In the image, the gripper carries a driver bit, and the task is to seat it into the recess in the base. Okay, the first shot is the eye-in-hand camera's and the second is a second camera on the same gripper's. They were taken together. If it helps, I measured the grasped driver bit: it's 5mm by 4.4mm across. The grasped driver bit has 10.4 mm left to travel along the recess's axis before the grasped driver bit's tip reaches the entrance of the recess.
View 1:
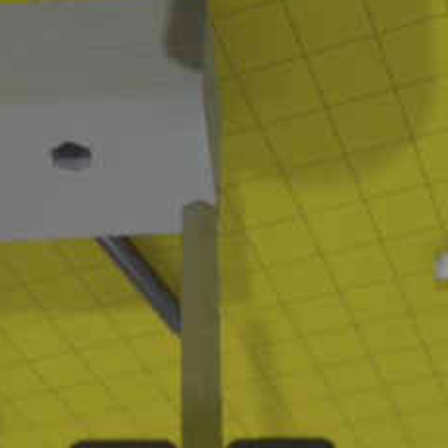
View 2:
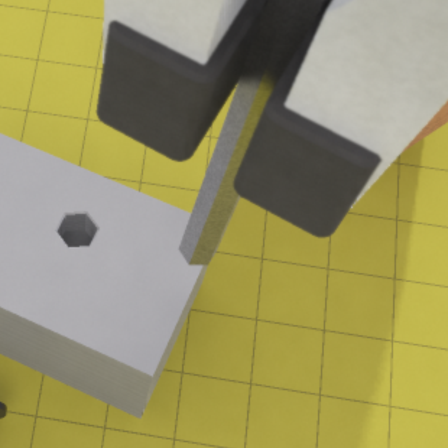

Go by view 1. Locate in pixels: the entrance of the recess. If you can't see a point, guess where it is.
x=71, y=158

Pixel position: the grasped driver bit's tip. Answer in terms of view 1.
x=199, y=211

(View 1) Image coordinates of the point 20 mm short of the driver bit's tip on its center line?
x=200, y=339

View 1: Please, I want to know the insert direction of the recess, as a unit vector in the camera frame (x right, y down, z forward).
[0.02, -0.77, 0.64]

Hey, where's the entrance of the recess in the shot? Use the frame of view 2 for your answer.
x=77, y=229

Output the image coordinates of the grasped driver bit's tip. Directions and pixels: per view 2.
x=197, y=250

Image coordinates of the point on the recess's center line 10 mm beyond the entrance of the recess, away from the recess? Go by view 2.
x=79, y=198

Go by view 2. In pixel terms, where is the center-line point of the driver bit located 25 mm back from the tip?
x=232, y=163

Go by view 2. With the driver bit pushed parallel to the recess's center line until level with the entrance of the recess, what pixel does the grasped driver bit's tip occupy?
x=188, y=280

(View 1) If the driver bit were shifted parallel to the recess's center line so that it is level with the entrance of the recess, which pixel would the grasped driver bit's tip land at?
x=201, y=153

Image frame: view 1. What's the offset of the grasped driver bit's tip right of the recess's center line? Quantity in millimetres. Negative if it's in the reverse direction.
16.8

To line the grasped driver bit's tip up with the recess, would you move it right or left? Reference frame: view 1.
left

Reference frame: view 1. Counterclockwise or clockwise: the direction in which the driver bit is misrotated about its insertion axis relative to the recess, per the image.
clockwise

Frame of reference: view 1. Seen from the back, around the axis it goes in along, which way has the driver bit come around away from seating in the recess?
Clockwise

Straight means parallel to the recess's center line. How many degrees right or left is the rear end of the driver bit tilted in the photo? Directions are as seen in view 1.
2° right.

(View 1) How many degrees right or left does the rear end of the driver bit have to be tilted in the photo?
2° left.

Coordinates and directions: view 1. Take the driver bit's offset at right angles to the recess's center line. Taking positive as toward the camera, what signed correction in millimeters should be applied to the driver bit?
-3.2 mm

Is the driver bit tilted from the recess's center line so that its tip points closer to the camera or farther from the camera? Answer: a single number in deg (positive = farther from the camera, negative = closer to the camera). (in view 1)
0

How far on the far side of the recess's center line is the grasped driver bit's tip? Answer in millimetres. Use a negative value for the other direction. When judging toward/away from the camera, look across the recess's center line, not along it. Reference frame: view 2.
-4.7

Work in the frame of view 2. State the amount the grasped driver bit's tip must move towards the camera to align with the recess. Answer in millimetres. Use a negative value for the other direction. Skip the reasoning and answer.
-4.7
